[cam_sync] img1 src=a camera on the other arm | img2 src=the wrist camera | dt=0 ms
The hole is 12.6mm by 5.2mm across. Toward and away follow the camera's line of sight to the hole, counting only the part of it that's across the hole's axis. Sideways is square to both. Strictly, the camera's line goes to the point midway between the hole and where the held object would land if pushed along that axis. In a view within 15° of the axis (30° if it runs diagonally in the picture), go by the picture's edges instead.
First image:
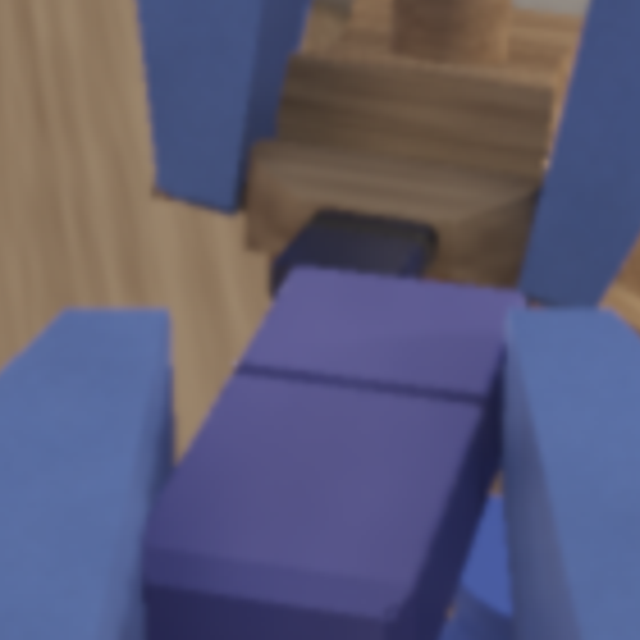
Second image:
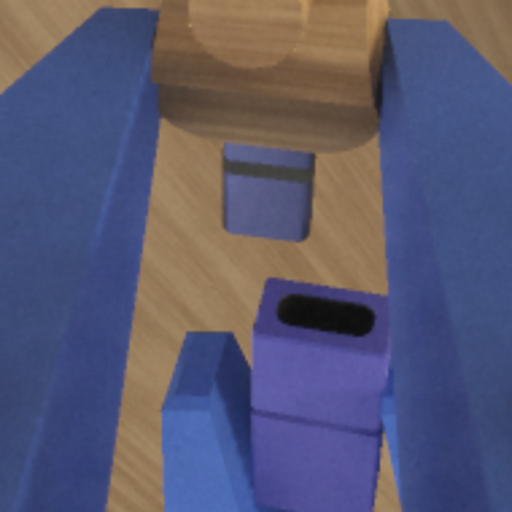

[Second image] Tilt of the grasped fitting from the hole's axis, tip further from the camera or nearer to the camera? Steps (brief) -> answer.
Tip at [266, 228]
30 mm back along its center line: [274, 26]
If it were straight, that would be at [268, 44]
The difference has a component of 19.9 px further from the camera
At about 5.13 px/mm, that's 19.9 / 5.13 = 3.9 mm
Its rear end leans asin(3.9 / 30) = 7° that way, so its tip points nearer to the camera
So: Nearer

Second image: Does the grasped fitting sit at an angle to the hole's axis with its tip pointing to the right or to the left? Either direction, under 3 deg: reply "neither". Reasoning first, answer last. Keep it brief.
Tip at [266, 228]
30 mm back along its center line: [274, 26]
If it were straight, that would be at [268, 44]
The difference has a component of 5.0 px to the right
At about 8.57 px/mm, that's 5.0 / 8.57 = 0.6 mm
Its rear end leans asin(0.6 / 30) = 1° that way, so its tip points to the left
So: neither

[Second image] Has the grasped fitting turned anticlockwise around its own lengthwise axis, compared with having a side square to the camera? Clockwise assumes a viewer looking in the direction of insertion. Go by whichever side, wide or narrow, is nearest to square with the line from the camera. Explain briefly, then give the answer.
Across its tip, its midline runs from [224, 223] to [308, 233]
Square to the camera, that would run from [224, 226] to [308, 230]
So it's rolled about 8° clockwise
So: No

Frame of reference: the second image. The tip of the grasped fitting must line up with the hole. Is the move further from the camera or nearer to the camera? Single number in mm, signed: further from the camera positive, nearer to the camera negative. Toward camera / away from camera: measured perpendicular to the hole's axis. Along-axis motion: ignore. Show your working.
The second image: tip at [266, 228], hole at [325, 314]
The first image: tip at [333, 292], hole at [407, 339]
Let g be the gap along the axis, d the offset away from the second image's camera, and s the offset to the right in the second image
s ≈ -8.1 mm
In the second image it looks 10.4 mm out along the axis: 0.65 g + 0.76 d + 0.03 s = 10.4
In the first image it looks 0.9 mm out along the axis: 0.52 g - 0.84 d + 0.17 s = 0.9
Solving: g = 11.3 mm, d = 4.3 mm
So: -4.3

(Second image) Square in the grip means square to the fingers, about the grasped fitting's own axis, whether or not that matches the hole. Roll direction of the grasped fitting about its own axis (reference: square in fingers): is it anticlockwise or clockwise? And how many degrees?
8 deg clockwise

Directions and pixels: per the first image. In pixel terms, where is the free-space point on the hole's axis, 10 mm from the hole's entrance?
[434, 280]

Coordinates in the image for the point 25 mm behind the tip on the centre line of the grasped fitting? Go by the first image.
[399, 201]

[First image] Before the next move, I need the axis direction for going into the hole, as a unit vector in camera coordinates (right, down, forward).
[-0.25, 0.52, -0.82]

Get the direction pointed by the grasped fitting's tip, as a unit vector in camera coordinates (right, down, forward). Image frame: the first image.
[-0.24, 0.40, -0.88]

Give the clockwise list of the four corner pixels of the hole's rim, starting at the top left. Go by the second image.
[282, 292], [375, 307], [370, 337], [275, 322]

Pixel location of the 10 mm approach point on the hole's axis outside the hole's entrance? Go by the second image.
[328, 262]

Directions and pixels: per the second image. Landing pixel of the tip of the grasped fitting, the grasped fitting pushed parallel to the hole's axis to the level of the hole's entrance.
[265, 287]

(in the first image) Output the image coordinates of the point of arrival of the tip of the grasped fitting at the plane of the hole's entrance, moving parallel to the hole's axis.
[297, 359]
